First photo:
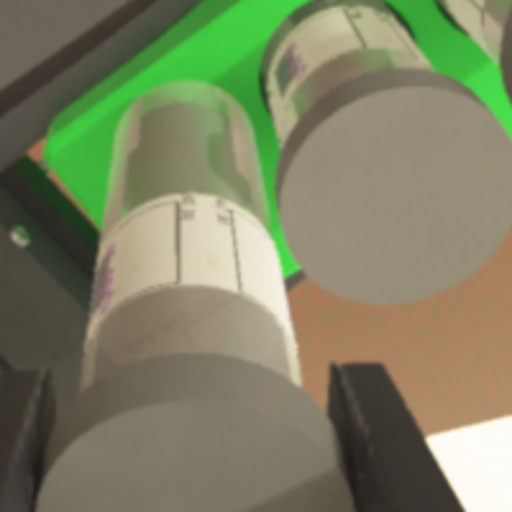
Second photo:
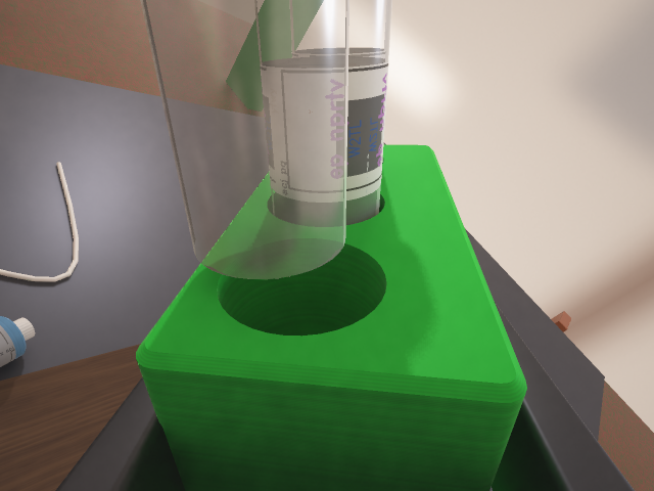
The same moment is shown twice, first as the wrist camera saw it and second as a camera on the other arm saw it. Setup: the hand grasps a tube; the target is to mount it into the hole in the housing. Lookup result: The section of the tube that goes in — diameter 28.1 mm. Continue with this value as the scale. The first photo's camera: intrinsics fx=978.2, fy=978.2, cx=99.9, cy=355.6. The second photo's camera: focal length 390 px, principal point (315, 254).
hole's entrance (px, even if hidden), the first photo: (184, 174)
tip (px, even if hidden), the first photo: (184, 148)
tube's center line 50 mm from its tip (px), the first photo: (186, 264)
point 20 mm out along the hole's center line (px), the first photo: (185, 214)
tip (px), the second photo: (271, 241)
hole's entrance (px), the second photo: (302, 278)
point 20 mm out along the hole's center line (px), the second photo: (296, 173)
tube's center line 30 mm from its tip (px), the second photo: (254, 66)
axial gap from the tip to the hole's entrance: 5 mm
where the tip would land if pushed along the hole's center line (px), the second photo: (273, 264)
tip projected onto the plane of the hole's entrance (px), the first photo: (183, 139)
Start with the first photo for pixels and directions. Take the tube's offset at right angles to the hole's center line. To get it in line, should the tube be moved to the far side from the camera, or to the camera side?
To the far side from the camera, 8 mm.
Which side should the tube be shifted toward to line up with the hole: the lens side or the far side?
the far side
